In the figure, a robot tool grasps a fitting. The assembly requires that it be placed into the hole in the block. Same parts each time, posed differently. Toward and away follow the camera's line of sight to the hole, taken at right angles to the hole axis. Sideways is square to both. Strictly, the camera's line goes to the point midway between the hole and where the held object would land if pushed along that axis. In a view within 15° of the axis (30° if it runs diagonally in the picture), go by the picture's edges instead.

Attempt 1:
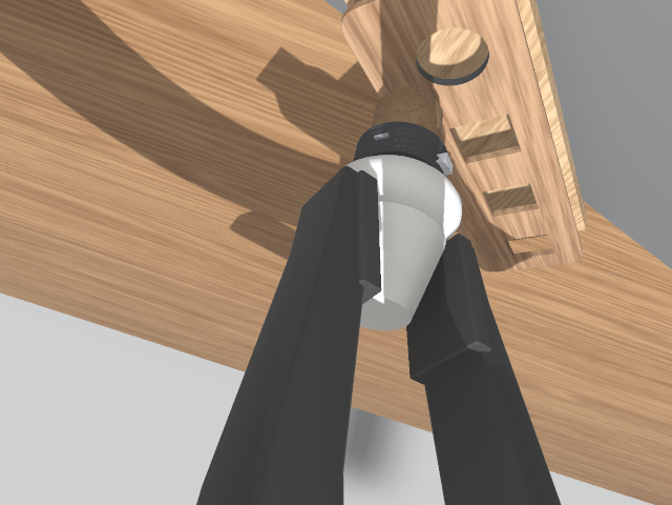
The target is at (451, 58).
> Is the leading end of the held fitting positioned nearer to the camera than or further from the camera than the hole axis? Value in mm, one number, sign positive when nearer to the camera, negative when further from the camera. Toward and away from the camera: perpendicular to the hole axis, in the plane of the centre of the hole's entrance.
-12

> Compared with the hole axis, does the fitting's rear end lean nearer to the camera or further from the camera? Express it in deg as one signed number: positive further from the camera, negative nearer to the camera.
-4
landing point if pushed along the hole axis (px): (410, 90)

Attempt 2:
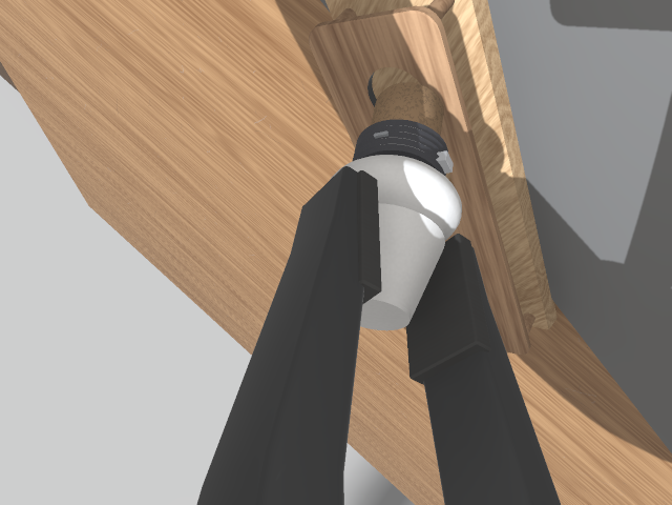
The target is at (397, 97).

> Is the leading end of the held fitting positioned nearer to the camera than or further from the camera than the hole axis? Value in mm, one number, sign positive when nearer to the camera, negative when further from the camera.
+4
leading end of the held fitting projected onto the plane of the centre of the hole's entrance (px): (415, 99)
